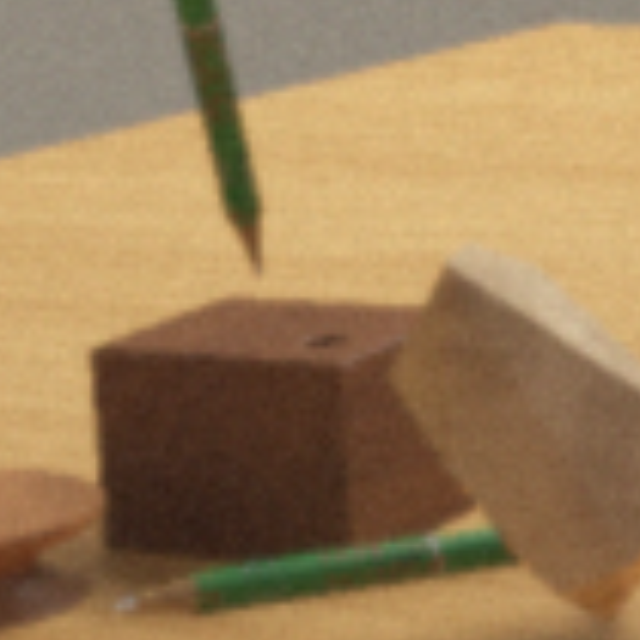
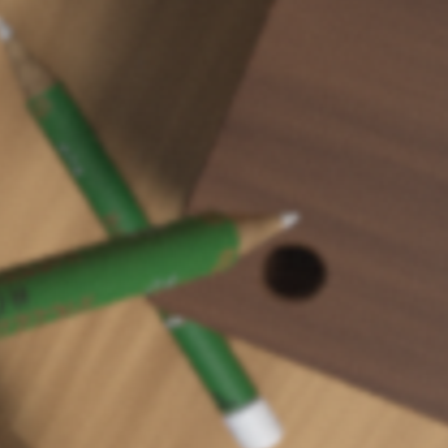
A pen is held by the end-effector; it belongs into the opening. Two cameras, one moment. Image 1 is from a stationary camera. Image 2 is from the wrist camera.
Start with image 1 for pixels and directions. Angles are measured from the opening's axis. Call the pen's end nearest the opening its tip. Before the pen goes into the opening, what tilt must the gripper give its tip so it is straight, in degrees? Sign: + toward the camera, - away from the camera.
+29°
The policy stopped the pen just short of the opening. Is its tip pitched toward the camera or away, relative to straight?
Its tip is pitched away from the camera.
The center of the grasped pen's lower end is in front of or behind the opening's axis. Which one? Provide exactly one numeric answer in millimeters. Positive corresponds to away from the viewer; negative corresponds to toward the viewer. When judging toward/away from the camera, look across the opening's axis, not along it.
+4
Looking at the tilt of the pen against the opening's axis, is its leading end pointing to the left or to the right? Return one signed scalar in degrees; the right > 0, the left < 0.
+7
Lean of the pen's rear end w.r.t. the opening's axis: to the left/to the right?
Left
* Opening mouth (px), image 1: (324, 341)
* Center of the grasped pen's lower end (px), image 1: (258, 275)
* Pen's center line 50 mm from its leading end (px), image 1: (207, 57)
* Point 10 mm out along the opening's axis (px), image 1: (320, 286)
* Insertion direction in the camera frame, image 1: [0.07, 0.99, 0.07]
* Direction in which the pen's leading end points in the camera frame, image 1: [0.21, 0.82, 0.53]
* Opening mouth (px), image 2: (291, 272)
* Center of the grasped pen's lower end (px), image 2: (295, 216)
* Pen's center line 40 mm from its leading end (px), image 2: (53, 287)
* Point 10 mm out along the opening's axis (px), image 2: (280, 297)
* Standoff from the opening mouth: 12 mm
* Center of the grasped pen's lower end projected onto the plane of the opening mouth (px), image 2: (308, 190)
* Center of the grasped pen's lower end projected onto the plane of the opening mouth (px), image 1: (263, 340)
